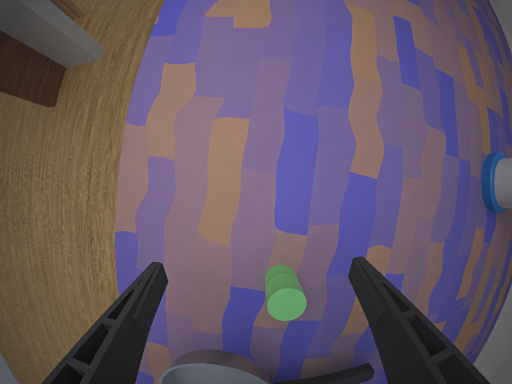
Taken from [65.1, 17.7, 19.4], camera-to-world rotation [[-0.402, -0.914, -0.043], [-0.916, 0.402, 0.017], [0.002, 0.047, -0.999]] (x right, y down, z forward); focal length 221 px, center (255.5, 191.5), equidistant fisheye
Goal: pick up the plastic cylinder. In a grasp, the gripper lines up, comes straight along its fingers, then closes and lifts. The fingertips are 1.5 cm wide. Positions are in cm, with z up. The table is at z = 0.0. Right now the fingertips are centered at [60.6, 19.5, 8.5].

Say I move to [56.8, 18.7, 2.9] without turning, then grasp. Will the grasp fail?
No.

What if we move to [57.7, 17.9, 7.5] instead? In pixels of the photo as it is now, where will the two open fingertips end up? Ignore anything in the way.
[215, 296] and [374, 284]

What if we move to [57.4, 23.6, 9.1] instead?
[138, 333] and [302, 341]

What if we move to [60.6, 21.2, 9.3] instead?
[137, 285] and [327, 286]

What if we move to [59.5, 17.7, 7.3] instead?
[206, 270] and [370, 261]

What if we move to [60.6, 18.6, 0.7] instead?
[208, 234] and [324, 230]

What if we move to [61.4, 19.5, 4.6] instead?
[180, 241] and [324, 237]
